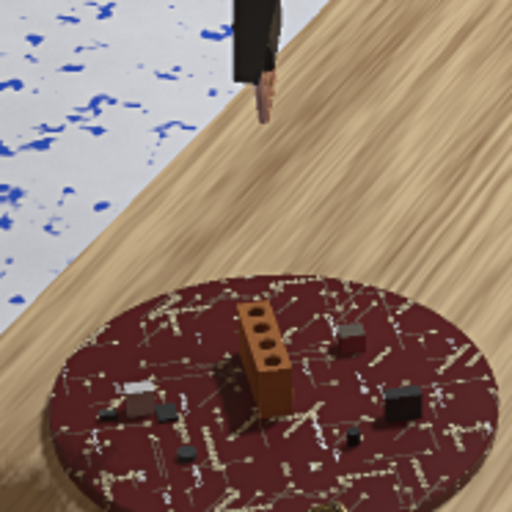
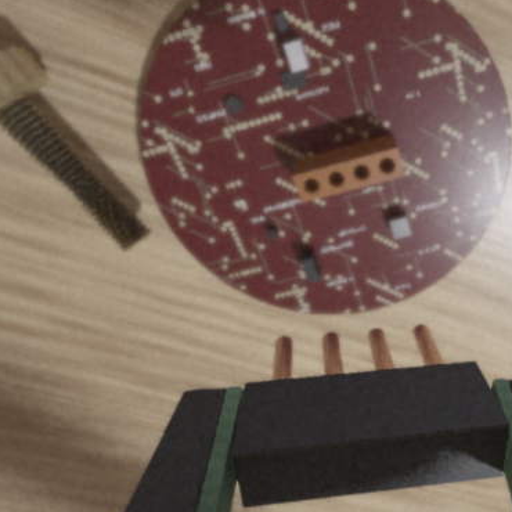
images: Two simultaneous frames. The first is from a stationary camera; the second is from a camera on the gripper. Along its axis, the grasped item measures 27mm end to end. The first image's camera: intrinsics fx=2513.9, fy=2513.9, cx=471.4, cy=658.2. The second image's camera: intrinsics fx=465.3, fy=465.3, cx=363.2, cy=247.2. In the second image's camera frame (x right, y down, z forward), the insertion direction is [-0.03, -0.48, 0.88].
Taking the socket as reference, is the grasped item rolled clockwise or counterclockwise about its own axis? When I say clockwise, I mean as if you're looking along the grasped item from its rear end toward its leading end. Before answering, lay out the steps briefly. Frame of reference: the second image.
Across its leading end, its midline runs from [276, 344] to [428, 330]
Matched to the socket, that would run from [280, 359] to [426, 315]
So it's rolled about 14° clockwise
Final answer: Clockwise

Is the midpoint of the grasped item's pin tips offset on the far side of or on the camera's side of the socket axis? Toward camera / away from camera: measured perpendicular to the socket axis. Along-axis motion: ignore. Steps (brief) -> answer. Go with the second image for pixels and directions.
The second image: leading end at [353, 337], socket at [348, 176]
The first image: leading end at [267, 101], socket at [263, 335]
Let g be the gap along the axis, d the offset away from the second image's camera, and s the offset to the right in the second image
s ≈ 1.0 mm
In the second image it looks 27.8 mm out along the axis: 0.34 g + 0.94 d - 0.01 s = 27.8
In the first image it looks 59.1 mm out along the axis: 0.83 g - 0.06 d + 0.56 s = 59.1
Solving: g = 70.8 mm, d = 4.0 mm
Final answer: Far side

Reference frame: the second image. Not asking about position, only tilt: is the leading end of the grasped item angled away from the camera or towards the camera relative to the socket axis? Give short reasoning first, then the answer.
Leading end at [353, 337]
20 mm back along its center line: [368, 422]
If it were straight, that would be at [354, 432]
The difference has a component of 8.9 px towards the camera
At about 5.06 px/mm, that's 8.9 / 5.06 = 1.8 mm
Its rear end leans asin(1.8 / 20) = 5° that way, so its leading end points away from the camera
Final answer: Away

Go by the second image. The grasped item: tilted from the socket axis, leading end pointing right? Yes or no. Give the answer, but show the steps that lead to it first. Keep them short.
Leading end at [353, 337]
20 mm back along its center line: [368, 422]
If it were straight, that would be at [354, 432]
The difference has a component of 13.7 px right
At about 7.33 px/mm, that's 13.7 / 7.33 = 1.9 mm
Its rear end leans asin(1.9 / 20) = 5° that way, so its leading end points left
Final answer: No

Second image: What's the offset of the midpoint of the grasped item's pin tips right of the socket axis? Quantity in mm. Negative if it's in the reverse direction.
1.0
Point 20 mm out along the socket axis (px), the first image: [260, 273]
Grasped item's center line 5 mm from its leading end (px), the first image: [265, 82]
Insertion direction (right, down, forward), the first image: [-0.02, 0.75, 0.67]
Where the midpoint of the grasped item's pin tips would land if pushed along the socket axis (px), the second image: [352, 187]
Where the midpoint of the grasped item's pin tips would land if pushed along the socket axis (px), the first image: [277, 333]

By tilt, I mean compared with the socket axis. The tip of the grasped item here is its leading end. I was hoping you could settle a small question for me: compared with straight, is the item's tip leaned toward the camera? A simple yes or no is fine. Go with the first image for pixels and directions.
Yes

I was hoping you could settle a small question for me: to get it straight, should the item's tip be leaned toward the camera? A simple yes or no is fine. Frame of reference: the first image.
No
